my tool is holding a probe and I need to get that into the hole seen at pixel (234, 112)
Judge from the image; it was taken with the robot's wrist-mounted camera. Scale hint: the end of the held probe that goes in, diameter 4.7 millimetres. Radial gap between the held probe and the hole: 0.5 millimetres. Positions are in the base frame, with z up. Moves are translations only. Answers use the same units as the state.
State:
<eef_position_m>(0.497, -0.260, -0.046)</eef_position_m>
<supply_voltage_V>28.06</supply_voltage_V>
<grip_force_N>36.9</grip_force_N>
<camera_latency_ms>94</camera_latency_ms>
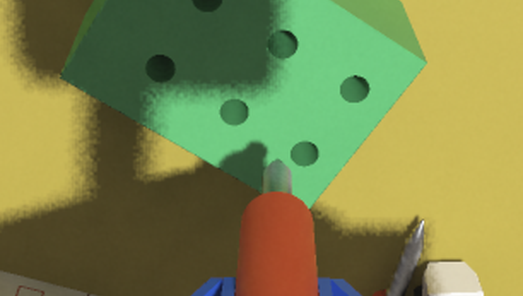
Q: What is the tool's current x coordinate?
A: 0.497
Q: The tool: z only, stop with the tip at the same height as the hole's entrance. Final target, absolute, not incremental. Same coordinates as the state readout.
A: (0.497, -0.260, -0.069)
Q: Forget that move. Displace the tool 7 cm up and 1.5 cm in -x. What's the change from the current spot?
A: (-0.015, 0.000, 0.070)
